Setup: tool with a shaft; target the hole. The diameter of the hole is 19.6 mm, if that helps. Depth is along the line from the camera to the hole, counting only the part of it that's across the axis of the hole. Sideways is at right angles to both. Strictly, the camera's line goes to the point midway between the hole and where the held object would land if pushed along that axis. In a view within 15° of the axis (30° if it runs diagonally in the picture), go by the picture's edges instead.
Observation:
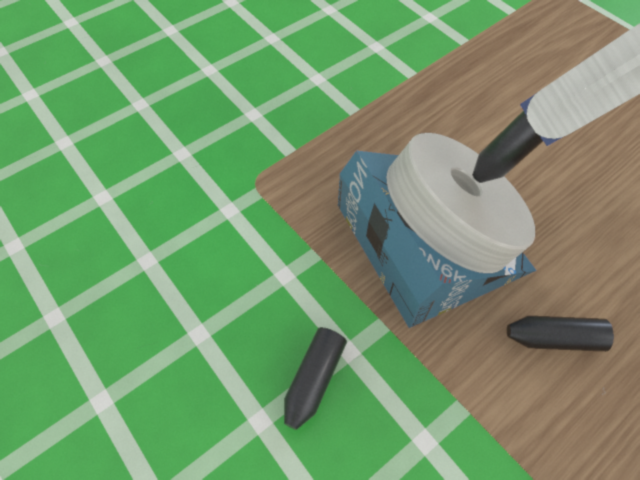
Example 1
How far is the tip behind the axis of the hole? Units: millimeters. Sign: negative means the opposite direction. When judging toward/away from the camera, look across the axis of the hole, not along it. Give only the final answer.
-3.0
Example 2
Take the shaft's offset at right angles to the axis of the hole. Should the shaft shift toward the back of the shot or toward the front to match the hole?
Toward the back
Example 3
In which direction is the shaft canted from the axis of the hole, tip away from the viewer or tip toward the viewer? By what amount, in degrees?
away, 1 degree
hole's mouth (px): [466, 181]
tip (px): [477, 178]
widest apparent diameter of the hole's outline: 37 px
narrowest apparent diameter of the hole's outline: 15 px
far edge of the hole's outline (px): [471, 176]
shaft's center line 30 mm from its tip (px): [521, 137]
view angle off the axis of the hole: 67 degrees
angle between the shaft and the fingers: 12 degrees
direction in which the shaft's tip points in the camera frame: [-0.51, 0.58, 0.64]
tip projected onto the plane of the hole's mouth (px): [468, 186]
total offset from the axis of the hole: 4.0 mm
